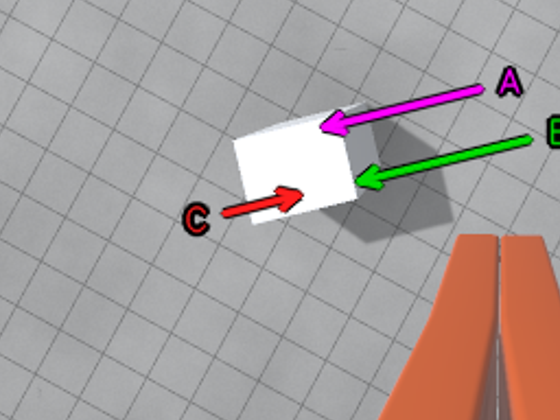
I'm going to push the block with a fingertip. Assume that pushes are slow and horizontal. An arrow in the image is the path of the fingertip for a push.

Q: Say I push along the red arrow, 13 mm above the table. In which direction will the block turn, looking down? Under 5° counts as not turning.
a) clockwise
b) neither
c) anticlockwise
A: c
